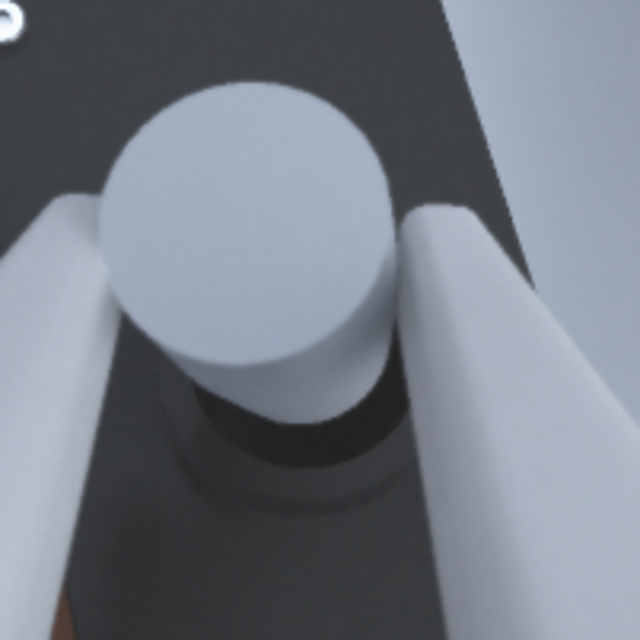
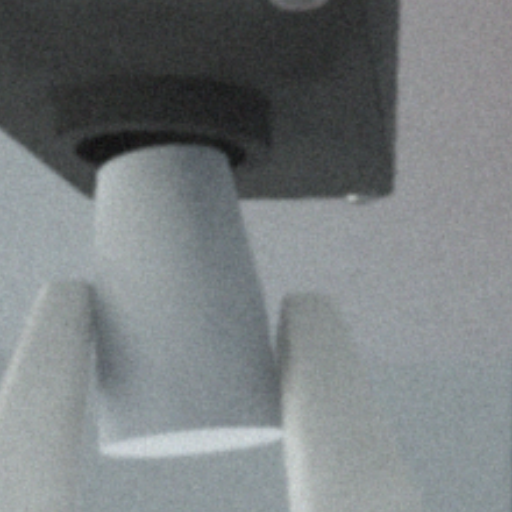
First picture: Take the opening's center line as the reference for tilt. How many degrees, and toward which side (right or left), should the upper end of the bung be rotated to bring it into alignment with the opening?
8.5° to the right
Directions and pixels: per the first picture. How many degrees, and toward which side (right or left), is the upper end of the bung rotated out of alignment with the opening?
8.5° to the left
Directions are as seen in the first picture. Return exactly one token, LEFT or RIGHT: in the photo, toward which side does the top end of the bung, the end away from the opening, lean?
LEFT
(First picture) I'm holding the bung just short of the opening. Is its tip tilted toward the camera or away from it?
Away from the camera.
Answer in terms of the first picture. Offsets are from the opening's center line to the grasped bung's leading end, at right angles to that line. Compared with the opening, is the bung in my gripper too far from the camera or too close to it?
It's too far from the camera.
